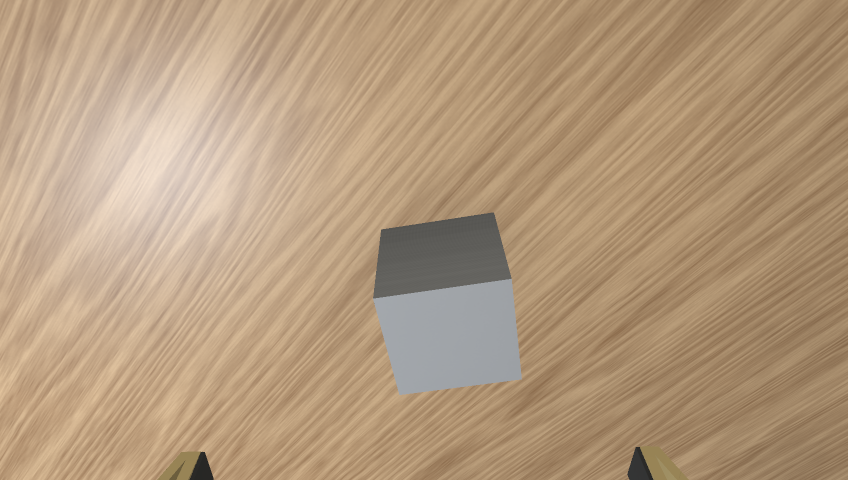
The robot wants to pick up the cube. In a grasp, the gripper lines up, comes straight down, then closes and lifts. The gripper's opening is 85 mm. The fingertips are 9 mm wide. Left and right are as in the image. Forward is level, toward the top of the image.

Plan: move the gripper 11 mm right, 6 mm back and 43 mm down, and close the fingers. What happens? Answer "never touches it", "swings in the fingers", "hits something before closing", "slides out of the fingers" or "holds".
never touches it

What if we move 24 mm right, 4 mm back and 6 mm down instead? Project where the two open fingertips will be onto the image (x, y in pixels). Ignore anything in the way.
(333, 450) and (727, 446)

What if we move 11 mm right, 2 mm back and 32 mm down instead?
(295, 360) and (627, 356)

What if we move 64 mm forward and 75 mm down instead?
(255, 54) and (580, 52)

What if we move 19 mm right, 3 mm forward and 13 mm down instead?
(315, 402) and (700, 398)

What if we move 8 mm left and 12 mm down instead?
(190, 417) and (574, 413)

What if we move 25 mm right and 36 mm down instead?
(352, 341) and (676, 338)

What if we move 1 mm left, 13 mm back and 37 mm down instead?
(262, 375) and (571, 372)

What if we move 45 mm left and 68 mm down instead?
(138, 274) and (412, 271)
